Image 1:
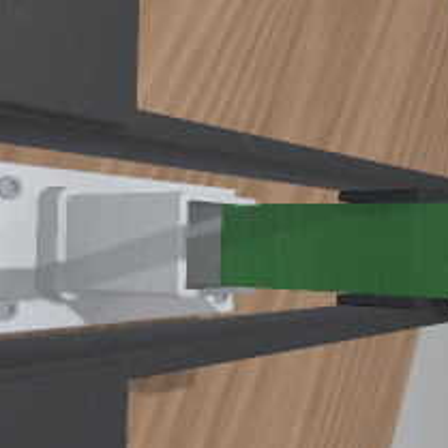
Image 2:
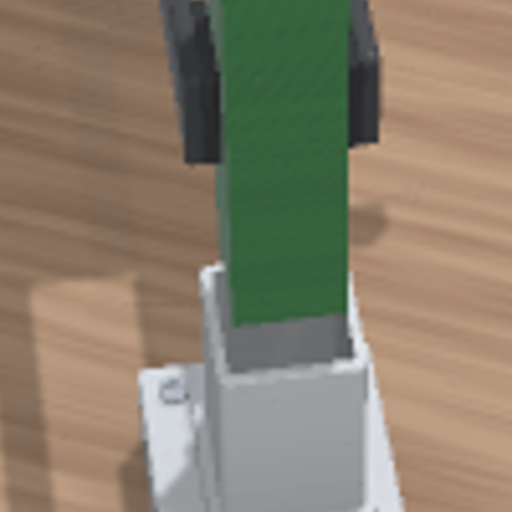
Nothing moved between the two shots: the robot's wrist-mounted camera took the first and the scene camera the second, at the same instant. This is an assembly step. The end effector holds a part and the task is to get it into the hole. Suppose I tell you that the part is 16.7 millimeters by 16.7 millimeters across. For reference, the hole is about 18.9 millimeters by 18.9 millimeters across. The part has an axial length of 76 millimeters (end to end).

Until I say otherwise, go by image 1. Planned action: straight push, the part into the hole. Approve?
Yes. It's lined up and straight, so push it straight in.
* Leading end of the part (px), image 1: (250, 245)
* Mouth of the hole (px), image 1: (221, 245)
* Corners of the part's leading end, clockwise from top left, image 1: (221, 204), (278, 209), (276, 283), (219, 286)
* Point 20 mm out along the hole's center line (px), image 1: (292, 246)
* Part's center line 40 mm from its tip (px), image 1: (409, 249)
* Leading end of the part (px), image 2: (281, 275)
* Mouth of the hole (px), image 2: (282, 315)
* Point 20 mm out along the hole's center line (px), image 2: (281, 230)
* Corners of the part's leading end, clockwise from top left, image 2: (217, 237), (329, 224), (347, 314), (233, 327)
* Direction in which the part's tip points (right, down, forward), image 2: [0.05, 0.71, 0.70]
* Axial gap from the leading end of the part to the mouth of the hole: 9 mm
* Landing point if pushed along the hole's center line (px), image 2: (282, 312)
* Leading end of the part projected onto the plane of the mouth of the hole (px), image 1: (219, 245)
